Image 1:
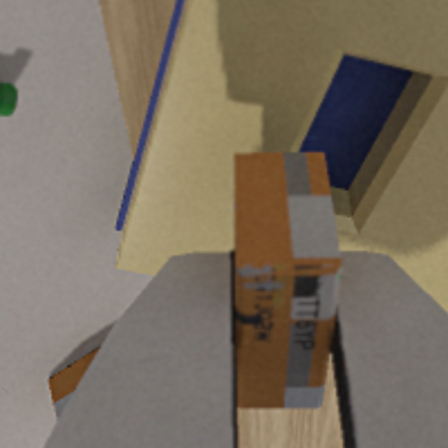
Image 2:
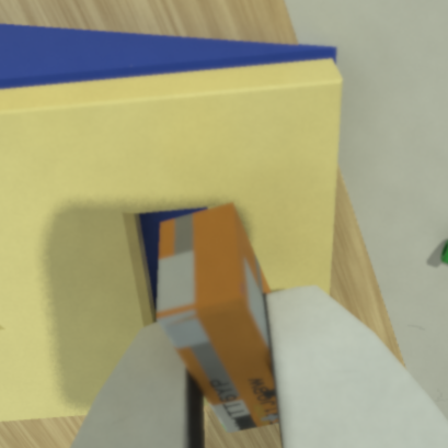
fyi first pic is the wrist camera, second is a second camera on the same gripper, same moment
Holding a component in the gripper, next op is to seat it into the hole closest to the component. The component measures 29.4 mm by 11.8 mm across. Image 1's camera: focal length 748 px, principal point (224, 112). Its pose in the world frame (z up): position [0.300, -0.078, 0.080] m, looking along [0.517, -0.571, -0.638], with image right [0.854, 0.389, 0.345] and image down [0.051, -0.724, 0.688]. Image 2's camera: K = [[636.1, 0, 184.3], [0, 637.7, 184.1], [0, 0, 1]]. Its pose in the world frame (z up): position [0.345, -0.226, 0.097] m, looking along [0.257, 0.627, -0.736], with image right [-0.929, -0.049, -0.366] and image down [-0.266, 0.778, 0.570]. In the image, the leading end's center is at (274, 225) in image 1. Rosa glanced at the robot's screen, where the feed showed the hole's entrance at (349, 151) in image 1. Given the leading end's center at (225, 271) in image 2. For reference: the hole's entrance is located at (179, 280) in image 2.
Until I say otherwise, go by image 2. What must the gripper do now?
Tilt the component's back end 3° toward the viewer, pivoting on its leading end. Turn it 15° clockwise, as seen from its back end. Shift the component 8.3 mm to the left and 9.6 mm away from the viewer. Then guide it straight in.

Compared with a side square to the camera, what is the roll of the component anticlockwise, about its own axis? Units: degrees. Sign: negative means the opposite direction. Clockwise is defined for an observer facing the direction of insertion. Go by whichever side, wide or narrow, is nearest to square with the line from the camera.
+15
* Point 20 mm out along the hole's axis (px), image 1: (363, 262)
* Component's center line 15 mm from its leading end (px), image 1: (281, 312)
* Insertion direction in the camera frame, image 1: [0.03, -0.66, 0.75]
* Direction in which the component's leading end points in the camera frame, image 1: [0.00, -0.62, 0.78]
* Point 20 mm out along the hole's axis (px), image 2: (181, 367)
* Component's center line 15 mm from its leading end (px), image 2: (231, 345)
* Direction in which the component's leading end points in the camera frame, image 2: [0.00, -0.62, 0.78]
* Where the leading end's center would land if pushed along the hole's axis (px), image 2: (222, 238)
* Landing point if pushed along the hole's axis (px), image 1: (273, 182)

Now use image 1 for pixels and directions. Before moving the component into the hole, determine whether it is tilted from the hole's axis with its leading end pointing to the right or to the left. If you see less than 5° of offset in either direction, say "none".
none

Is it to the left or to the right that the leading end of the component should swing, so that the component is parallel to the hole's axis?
Right
